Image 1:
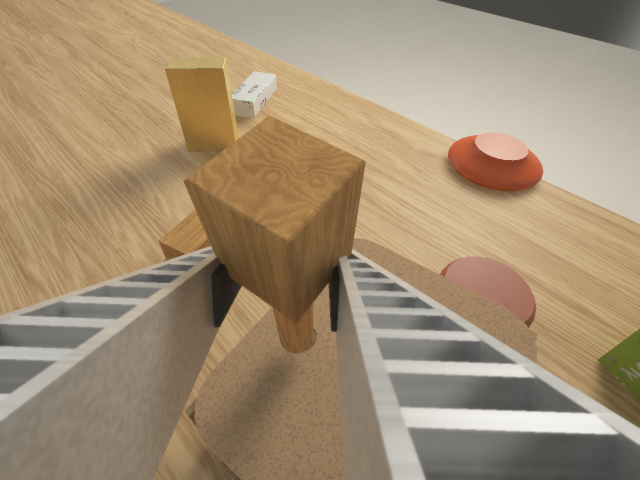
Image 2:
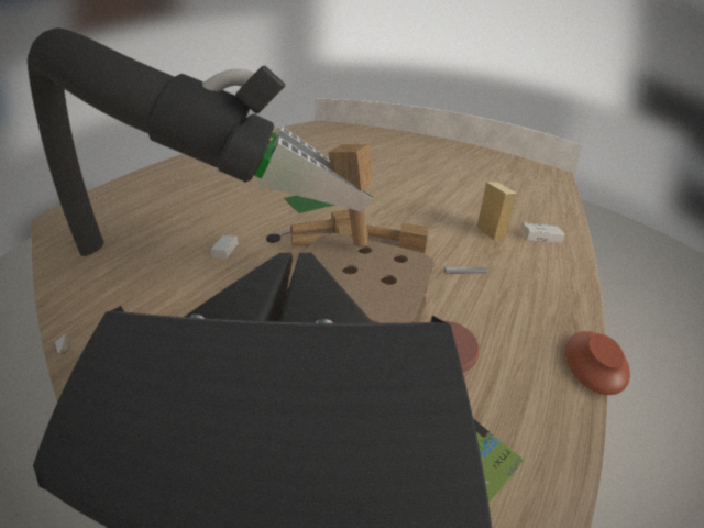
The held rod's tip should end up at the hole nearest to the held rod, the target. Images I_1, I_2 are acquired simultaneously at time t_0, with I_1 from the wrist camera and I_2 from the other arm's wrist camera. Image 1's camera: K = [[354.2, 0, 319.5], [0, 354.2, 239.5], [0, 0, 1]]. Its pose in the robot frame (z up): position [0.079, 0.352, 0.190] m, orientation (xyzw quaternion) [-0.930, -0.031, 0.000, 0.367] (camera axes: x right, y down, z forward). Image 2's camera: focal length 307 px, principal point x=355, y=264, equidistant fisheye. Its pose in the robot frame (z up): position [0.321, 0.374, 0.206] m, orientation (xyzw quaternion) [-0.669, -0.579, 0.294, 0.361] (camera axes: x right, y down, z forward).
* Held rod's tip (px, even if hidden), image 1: x=297, y=338
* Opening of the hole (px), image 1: x=300, y=336
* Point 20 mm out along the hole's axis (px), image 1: x=299, y=312
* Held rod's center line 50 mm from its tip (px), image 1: x=290, y=280
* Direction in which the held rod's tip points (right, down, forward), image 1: [-0.01, 0.58, 0.82]
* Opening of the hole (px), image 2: x=364, y=249
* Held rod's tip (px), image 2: x=360, y=244
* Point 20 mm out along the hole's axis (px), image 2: x=365, y=232
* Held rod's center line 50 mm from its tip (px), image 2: x=354, y=196
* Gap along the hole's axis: 6.6 mm
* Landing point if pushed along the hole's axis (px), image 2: x=360, y=249
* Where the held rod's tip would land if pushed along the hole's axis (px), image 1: x=297, y=345
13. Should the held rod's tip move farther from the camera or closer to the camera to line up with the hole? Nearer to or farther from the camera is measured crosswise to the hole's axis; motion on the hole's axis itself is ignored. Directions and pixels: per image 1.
Farther
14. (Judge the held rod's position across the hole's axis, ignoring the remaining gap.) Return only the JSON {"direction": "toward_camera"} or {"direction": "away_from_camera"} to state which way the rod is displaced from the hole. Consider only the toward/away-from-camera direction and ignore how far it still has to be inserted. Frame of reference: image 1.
{"direction": "toward_camera"}
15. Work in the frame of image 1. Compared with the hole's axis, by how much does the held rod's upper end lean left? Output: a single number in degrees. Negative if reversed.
1
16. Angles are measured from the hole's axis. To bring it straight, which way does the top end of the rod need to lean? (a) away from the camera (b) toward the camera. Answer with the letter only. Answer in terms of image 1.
a
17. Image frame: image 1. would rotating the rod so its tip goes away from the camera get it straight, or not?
no
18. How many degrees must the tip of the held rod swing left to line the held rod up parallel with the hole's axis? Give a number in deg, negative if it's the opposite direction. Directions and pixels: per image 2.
8
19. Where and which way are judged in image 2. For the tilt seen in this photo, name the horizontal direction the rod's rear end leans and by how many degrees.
Left, 8°
